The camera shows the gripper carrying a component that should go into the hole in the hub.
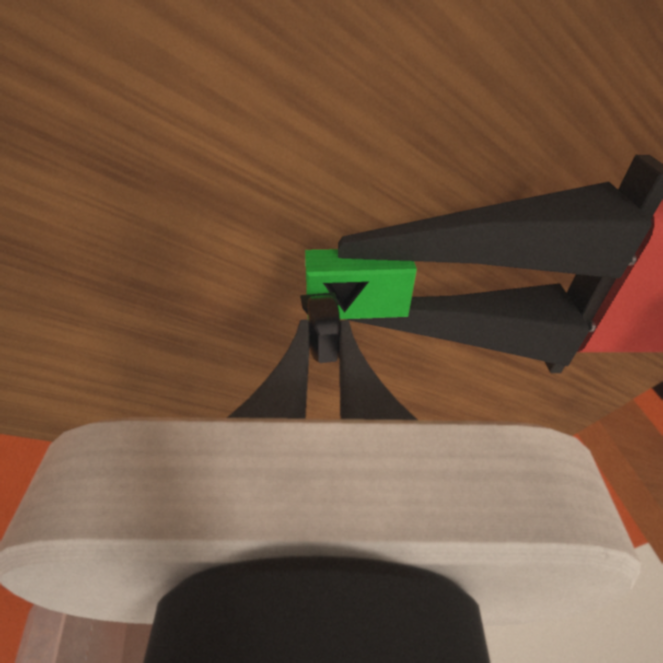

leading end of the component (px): [317, 301]
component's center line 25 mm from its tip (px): [327, 345]
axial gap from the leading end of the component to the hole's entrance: 4 mm
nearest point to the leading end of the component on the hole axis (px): [346, 300]
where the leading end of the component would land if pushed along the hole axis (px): [316, 294]
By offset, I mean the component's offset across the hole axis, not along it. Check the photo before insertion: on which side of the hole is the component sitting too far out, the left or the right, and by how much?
The left, 11 mm
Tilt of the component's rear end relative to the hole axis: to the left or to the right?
right
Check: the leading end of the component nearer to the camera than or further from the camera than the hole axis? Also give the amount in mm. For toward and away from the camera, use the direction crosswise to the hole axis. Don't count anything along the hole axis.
nearer, 1 mm
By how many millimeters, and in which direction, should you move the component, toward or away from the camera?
1 mm away from the camera
